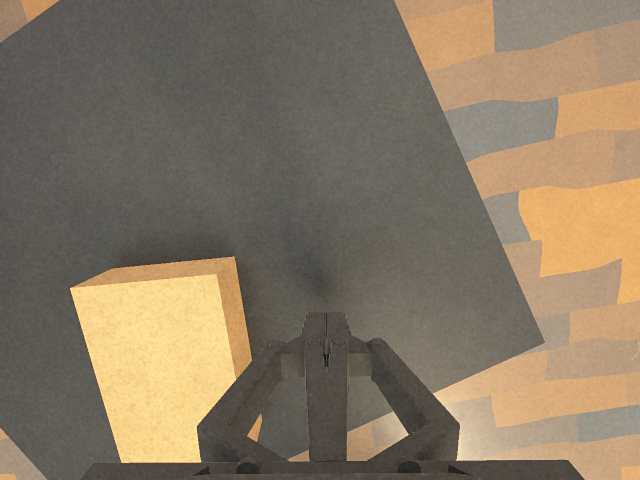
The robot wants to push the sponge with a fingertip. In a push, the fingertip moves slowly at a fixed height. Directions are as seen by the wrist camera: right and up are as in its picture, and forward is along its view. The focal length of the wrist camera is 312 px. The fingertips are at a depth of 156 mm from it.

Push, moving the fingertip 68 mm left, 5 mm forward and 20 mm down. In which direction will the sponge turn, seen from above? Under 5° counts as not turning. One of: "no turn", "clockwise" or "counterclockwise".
no turn
